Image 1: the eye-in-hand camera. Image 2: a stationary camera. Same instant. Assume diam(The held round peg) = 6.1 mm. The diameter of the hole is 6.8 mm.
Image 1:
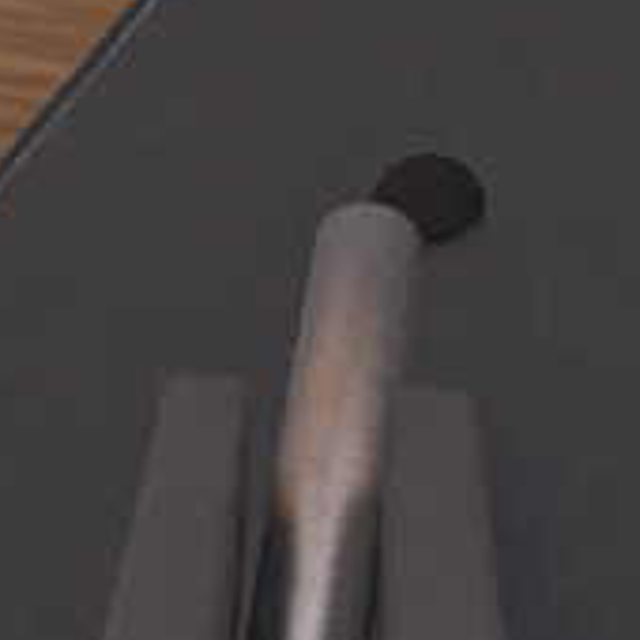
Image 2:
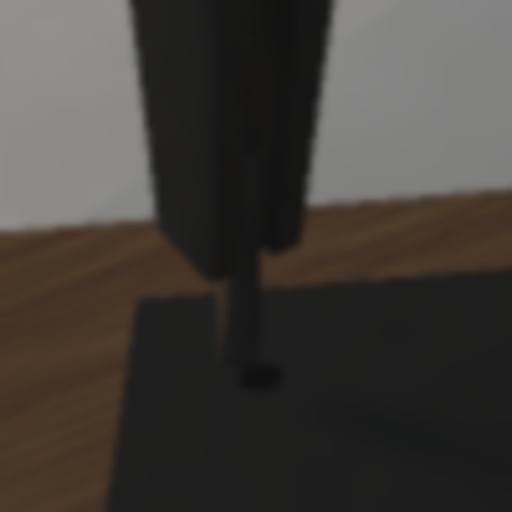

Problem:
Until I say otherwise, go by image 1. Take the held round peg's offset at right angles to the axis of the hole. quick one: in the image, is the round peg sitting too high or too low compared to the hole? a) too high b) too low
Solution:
b
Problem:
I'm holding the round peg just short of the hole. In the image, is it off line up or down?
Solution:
down
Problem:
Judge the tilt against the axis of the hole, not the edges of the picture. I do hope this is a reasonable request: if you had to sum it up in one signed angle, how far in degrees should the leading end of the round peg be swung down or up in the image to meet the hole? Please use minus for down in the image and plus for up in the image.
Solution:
-20°
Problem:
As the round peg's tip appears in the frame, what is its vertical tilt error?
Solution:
Tip tilted up
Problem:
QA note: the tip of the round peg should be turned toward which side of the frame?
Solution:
Left
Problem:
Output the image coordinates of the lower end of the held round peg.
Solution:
[368, 247]
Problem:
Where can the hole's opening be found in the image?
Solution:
[428, 209]
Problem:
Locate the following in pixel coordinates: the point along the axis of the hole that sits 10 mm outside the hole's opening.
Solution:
[429, 253]
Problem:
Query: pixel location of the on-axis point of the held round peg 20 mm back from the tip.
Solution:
[334, 467]
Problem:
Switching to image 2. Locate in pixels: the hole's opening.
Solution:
[261, 377]
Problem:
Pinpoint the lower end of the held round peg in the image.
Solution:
[238, 352]
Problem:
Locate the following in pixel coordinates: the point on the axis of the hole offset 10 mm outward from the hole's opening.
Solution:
[251, 320]
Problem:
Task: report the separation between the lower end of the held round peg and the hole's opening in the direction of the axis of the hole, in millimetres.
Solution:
6.4
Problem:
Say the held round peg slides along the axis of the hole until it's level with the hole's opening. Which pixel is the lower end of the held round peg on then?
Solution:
[244, 388]
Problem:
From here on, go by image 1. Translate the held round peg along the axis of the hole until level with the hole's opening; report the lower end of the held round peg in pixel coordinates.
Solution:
[370, 219]
